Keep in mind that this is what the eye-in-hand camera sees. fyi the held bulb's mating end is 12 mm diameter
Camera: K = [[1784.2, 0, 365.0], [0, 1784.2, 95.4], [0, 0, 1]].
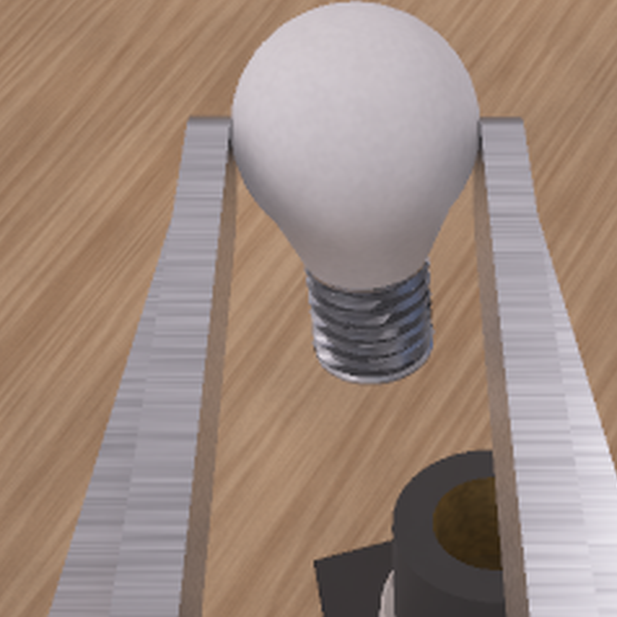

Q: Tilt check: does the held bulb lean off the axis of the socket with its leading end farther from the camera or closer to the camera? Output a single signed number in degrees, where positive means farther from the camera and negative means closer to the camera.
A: -1
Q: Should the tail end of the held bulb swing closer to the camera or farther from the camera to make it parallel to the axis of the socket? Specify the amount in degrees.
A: 1 degree closer
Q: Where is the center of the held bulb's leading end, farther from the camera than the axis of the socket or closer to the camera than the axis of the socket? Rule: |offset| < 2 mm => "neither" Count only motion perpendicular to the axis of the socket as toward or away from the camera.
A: neither
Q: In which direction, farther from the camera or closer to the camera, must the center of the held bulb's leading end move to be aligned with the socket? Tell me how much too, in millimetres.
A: 0.5 mm farther
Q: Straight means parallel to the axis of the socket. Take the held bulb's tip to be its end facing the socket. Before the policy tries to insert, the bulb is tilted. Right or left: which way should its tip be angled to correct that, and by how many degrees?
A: Left, 3 degrees
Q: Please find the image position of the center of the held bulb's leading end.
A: (374, 348)
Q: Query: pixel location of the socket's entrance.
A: (494, 522)
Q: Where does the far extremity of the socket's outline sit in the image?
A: (492, 477)
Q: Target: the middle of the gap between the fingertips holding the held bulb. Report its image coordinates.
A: (355, 146)
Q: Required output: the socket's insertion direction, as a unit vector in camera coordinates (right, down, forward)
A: [0.02, 0.84, 0.55]
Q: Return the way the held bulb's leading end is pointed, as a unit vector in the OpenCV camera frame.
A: [0.07, 0.85, 0.53]
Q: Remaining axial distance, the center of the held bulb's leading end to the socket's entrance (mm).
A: 24.6 mm
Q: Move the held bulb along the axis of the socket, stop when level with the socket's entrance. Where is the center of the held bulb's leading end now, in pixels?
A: (379, 525)
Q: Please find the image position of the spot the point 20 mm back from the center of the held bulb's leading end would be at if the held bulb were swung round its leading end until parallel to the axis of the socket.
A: (369, 182)
